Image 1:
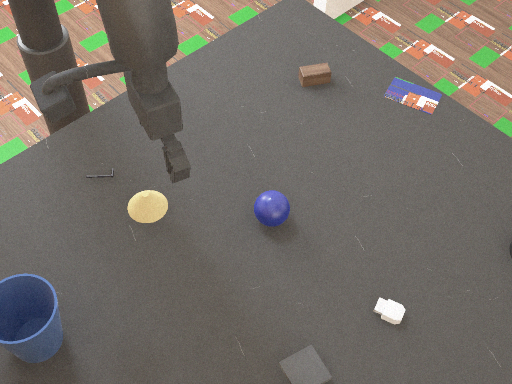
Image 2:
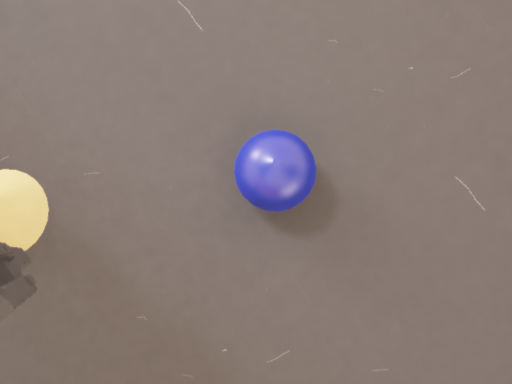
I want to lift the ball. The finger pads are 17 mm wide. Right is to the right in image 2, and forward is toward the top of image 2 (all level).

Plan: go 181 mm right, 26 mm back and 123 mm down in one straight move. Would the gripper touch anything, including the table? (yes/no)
yes
